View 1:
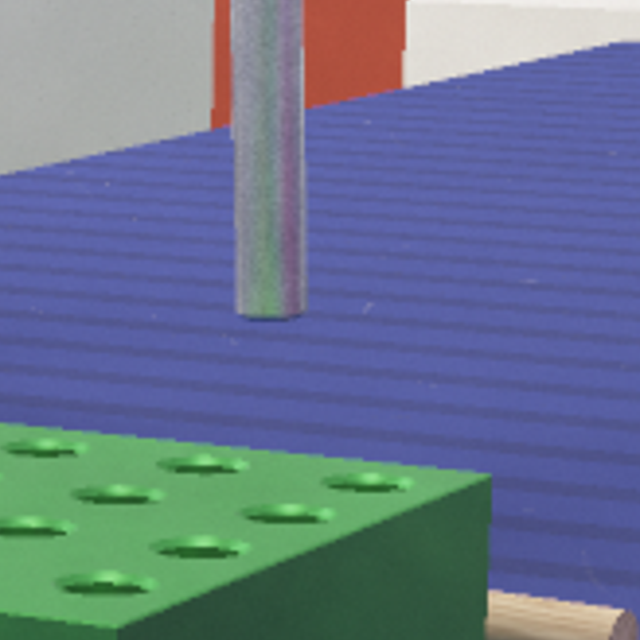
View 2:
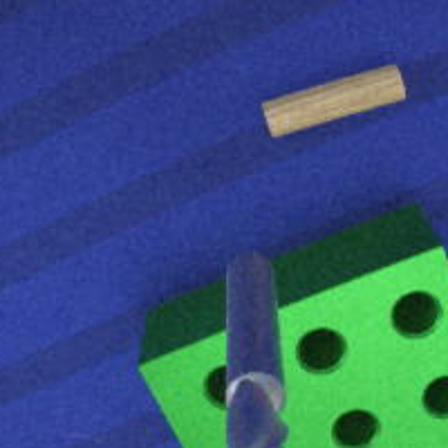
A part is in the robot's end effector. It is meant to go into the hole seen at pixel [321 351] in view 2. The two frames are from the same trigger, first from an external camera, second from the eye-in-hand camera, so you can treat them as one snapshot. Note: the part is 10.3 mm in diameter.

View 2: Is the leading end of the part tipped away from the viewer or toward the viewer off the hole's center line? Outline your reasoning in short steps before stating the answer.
If it were straight, the part would be seen about 21° from end-on
It's seen about 25° from end-on
Its rear end leans 25 - 21 = 4° away from the viewer, so its leading end points toward the viewer
=> Toward

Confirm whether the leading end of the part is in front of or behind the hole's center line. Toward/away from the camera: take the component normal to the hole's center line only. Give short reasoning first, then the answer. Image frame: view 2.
View 2: leading end at (250, 271), hole at (321, 351)
View 1: leading end at (272, 317), hole at (202, 465)
Let g be the gap along the axis, d the offset away from view 2's camera, and s the offset to the right in view 2
s ≈ -13.7 mm
In view 2 it looks -20.2 mm out along the axis: 0.45 g + 0.89 d + 0.06 s = -20.2
In view 1 it looks 21.8 mm out along the axis: 0.98 g - 0.14 d - 0.12 s = 21.8
Solving: g = 16.3 mm, d = -30.0 mm
=> In front

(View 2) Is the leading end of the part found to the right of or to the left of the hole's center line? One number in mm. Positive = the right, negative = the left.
-13.7

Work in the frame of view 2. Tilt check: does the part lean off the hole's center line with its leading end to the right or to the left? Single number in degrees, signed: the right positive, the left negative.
+1
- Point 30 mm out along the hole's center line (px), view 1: (207, 252)
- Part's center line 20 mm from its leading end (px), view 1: (269, 180)
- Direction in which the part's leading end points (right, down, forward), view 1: [0.05, 0.95, 0.30]
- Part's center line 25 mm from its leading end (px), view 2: (252, 325)
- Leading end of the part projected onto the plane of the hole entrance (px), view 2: (248, 246)
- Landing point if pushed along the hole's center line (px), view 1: (269, 426)
